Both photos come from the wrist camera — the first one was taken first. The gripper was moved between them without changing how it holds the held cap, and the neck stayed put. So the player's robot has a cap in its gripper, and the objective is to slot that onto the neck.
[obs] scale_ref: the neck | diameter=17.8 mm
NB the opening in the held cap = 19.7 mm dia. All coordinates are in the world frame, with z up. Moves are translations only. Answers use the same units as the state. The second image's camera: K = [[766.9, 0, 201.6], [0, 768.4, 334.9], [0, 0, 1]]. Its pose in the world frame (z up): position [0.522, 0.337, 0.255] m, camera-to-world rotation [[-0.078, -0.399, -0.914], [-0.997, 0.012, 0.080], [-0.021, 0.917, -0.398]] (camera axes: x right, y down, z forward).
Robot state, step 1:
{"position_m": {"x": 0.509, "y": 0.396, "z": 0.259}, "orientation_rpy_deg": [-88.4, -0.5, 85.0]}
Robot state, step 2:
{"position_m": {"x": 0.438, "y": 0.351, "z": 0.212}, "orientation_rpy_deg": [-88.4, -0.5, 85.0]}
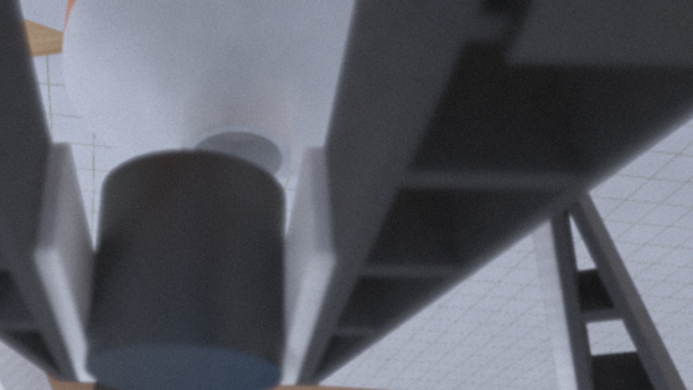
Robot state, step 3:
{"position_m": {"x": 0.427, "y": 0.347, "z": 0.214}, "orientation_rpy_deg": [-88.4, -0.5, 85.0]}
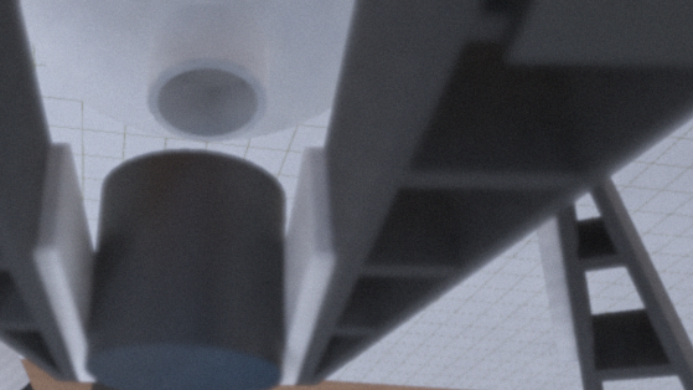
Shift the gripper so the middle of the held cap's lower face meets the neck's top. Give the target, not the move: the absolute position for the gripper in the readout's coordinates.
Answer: {"x": 0.422, "y": 0.346, "z": 0.194}
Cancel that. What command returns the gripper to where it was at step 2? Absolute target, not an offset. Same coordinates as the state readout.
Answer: {"x": 0.438, "y": 0.351, "z": 0.212}
